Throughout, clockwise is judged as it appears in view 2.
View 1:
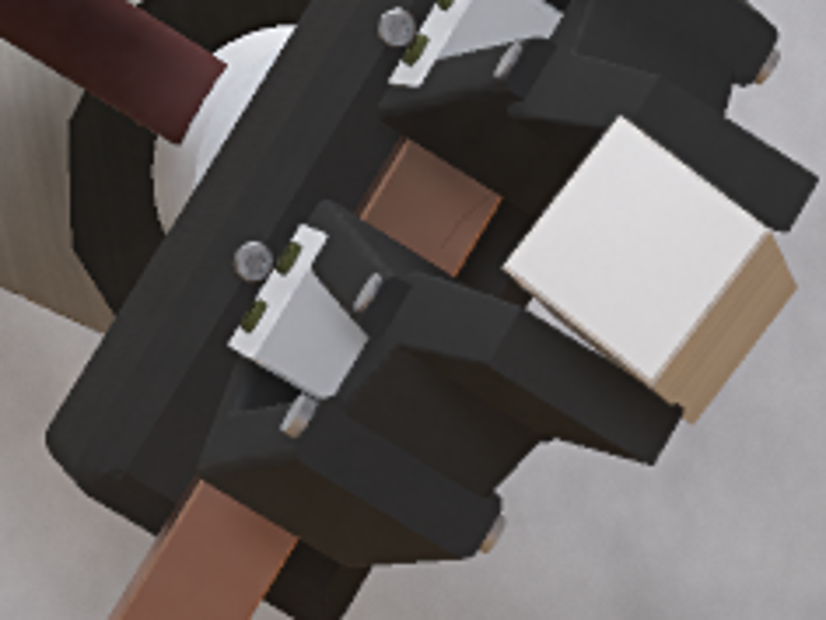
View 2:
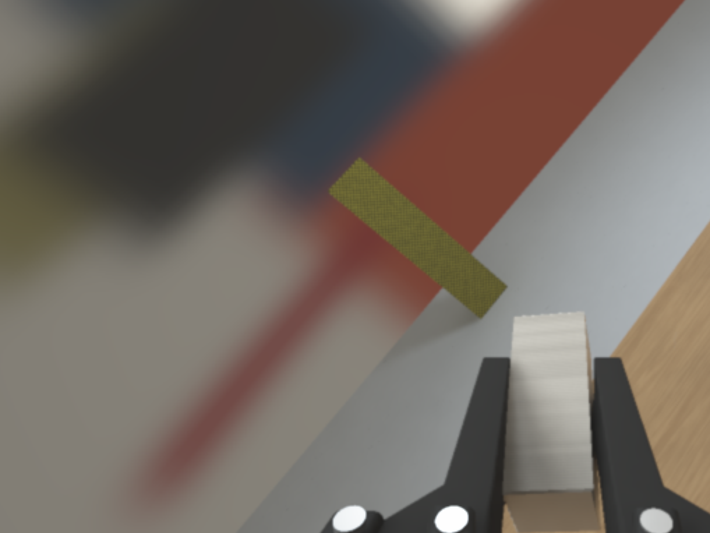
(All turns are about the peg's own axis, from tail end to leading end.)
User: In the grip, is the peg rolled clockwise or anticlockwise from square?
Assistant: Anticlockwise
